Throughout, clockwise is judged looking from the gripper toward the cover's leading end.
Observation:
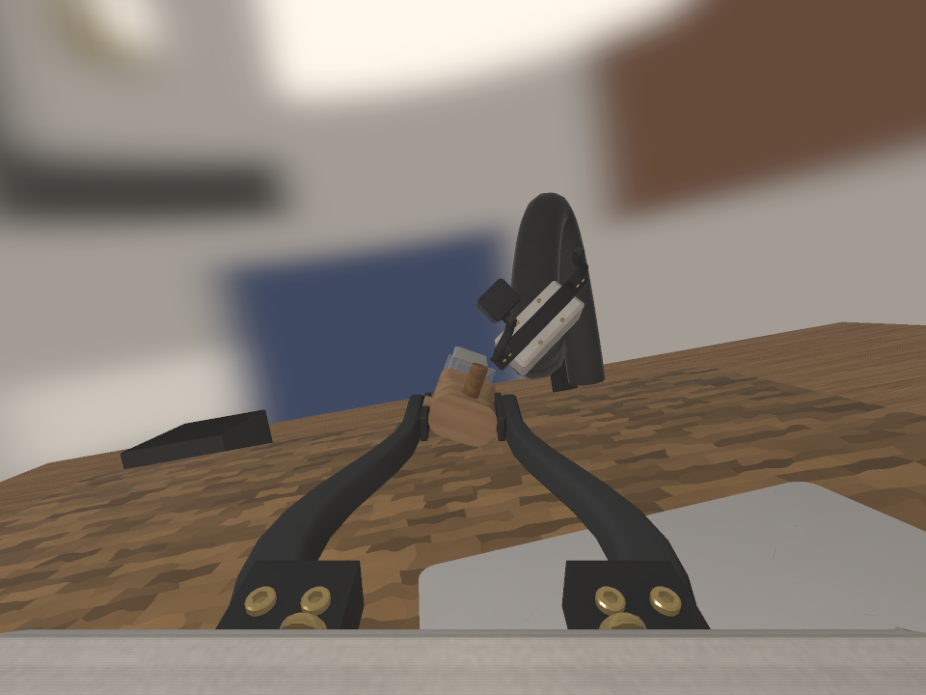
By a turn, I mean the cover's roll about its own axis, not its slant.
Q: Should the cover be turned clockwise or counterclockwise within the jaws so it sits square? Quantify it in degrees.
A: 19 degrees counterclockwise
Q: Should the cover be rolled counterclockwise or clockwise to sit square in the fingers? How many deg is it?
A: 19 degrees counterclockwise
